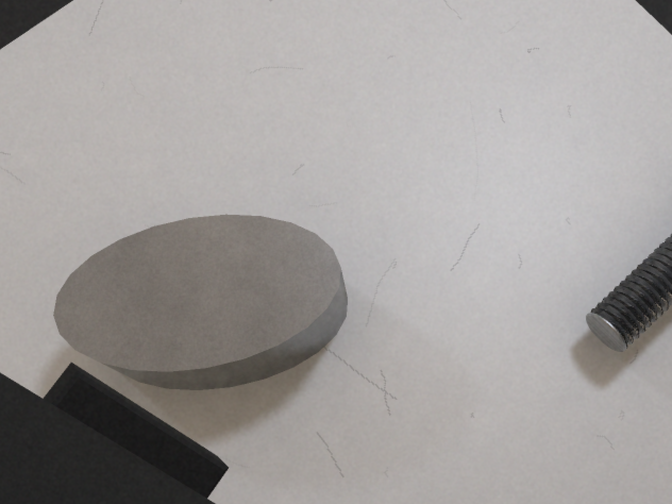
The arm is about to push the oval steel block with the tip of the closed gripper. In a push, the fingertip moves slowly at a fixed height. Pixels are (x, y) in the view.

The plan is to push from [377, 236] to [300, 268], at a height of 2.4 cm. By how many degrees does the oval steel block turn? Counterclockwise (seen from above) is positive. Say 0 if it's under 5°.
0
